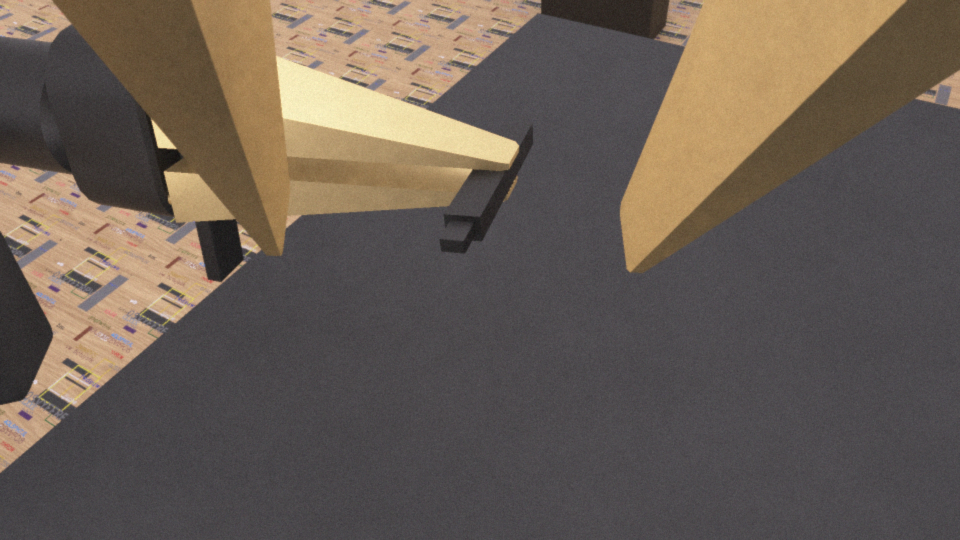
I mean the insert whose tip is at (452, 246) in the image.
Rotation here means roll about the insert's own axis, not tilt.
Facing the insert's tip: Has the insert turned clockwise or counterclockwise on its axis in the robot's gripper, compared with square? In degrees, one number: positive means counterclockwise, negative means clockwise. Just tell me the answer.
+5
